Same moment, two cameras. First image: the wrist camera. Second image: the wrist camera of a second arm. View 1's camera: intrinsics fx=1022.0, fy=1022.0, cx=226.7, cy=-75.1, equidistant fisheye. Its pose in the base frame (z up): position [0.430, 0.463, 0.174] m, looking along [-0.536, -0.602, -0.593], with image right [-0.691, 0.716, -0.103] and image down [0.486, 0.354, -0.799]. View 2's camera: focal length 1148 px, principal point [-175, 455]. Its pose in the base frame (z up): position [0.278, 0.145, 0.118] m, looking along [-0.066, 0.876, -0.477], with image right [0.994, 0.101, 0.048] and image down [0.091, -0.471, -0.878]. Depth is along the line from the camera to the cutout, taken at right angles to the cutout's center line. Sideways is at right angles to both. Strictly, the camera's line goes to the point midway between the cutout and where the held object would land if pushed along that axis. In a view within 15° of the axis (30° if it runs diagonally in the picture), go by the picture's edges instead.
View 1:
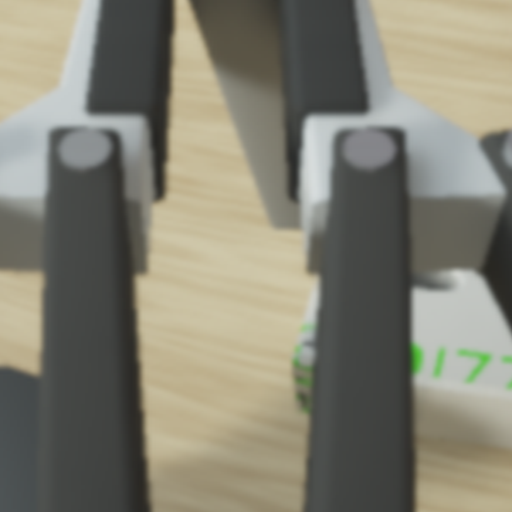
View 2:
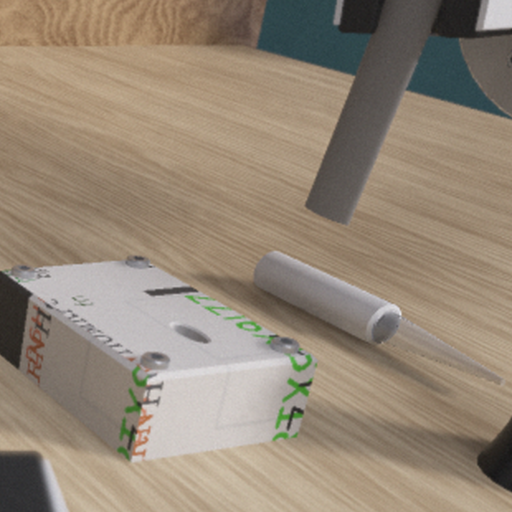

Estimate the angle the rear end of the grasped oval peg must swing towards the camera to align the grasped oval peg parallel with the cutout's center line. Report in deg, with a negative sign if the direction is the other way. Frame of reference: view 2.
-5

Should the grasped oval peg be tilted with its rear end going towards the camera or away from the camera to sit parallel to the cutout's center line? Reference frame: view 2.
Away

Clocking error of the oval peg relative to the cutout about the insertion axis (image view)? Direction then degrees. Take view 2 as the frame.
CCW 18 deg

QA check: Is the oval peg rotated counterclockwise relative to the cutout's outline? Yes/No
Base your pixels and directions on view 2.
Yes

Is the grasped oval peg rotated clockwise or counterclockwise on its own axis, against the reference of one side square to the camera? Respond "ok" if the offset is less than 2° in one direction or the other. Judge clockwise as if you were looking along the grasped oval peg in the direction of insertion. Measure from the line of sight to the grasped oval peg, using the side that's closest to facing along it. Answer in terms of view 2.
Clockwise

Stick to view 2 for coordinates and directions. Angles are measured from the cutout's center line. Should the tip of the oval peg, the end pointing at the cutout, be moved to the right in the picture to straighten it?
Yes

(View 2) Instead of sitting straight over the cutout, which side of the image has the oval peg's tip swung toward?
Left

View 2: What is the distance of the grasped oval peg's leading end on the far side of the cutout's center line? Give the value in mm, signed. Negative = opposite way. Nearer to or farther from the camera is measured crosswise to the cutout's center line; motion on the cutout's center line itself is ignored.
-2

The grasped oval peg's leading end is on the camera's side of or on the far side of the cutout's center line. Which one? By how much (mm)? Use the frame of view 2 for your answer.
Camera's side, 2 mm

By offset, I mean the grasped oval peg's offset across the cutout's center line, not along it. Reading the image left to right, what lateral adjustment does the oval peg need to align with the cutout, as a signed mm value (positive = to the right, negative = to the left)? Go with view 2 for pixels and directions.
-23 mm
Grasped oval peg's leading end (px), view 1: [305, 219]
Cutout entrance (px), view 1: [427, 276]
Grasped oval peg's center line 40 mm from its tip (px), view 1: [241, 24]
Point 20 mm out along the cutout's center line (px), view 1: [432, 210]
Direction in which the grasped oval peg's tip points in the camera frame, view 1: [0.25, 0.79, 0.56]
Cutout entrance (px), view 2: [190, 332]
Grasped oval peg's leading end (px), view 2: [326, 215]
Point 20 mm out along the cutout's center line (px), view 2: [207, 251]
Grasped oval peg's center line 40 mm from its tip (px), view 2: [403, 25]
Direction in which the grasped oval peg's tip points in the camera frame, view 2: [-0.12, 0.80, 0.58]
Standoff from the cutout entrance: 33 mm
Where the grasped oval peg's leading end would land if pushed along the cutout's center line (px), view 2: [289, 354]
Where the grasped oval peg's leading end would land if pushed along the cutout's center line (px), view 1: [313, 329]
